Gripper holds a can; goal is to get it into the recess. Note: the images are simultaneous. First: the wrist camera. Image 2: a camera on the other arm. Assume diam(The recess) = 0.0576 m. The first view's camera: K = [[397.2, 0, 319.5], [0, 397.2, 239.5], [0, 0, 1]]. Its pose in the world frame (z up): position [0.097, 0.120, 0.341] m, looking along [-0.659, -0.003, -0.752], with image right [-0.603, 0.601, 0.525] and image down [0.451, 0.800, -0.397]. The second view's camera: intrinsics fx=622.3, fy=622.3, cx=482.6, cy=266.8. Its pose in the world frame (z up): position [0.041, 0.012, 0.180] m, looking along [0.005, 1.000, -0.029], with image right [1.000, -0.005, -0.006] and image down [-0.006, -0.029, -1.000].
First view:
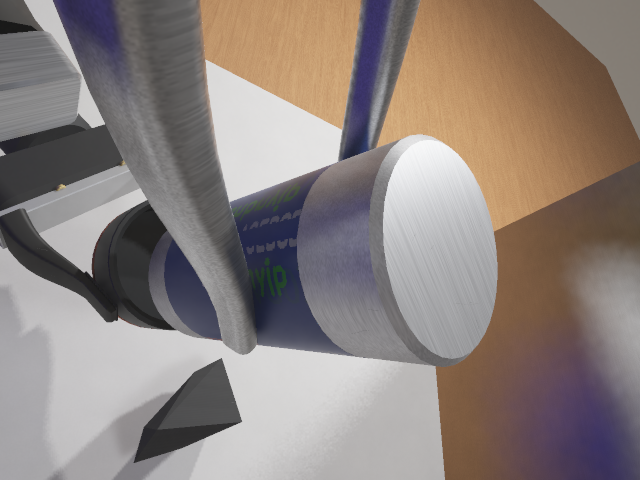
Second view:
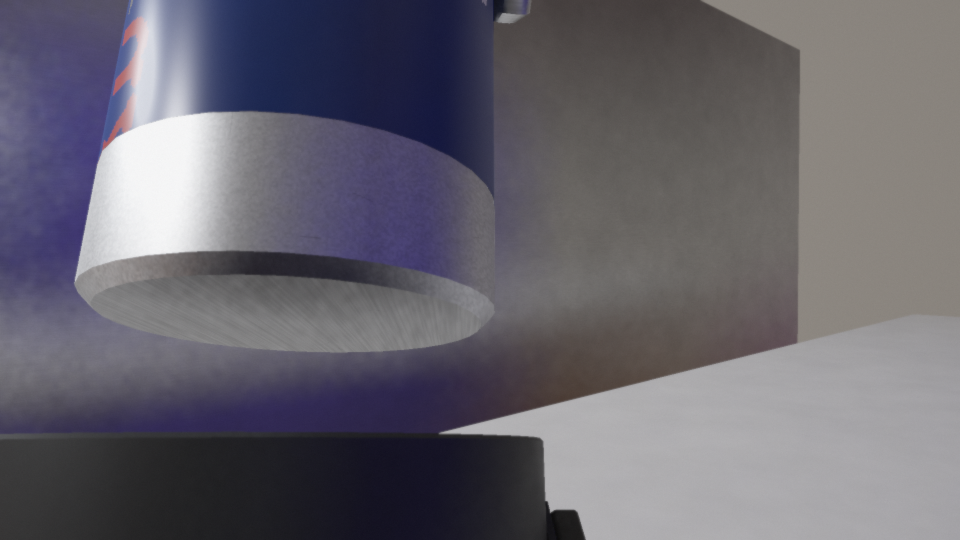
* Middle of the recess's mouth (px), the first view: (182, 261)
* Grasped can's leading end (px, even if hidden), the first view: (209, 275)
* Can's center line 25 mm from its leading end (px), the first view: (238, 272)
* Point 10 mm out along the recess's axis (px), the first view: (191, 259)
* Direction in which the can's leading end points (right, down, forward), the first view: [-0.68, 0.12, 0.72]
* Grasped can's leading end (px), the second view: (301, 324)
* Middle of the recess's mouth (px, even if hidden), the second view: (275, 440)
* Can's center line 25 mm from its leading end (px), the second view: (314, 167)
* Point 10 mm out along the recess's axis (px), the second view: (282, 359)
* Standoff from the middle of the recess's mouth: 16.5 mm
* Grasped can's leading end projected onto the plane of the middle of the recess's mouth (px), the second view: (292, 441)
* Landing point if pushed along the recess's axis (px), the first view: (192, 277)
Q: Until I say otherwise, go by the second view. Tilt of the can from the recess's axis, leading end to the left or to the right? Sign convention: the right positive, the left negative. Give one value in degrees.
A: 0
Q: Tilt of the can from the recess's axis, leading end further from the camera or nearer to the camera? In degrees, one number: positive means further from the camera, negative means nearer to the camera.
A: 0
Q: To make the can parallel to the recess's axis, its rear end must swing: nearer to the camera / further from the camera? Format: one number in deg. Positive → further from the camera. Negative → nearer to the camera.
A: 0
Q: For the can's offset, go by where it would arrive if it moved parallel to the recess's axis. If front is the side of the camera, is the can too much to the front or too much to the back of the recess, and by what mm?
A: Too much to the back, 9.5 mm.
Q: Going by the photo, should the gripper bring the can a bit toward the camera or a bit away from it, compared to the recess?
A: A bit toward the camera, 9.5 mm.
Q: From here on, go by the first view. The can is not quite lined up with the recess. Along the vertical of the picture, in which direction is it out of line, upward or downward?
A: Downward
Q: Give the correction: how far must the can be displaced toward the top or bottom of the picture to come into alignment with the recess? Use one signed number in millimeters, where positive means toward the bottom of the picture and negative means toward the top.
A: -8.8 mm
